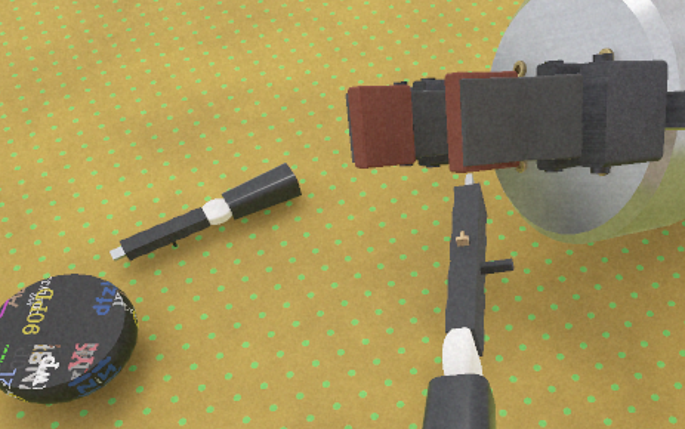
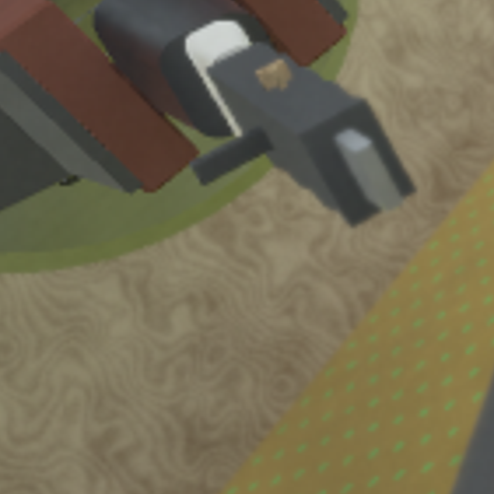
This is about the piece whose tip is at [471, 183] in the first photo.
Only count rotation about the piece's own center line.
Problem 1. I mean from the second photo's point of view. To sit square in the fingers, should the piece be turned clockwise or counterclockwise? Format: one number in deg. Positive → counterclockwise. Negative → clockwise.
12.3

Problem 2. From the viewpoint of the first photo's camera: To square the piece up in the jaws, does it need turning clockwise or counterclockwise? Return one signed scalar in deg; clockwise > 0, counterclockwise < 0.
12.3

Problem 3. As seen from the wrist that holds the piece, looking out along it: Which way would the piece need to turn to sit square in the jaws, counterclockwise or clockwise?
clockwise

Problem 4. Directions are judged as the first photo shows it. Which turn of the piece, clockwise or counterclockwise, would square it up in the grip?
clockwise
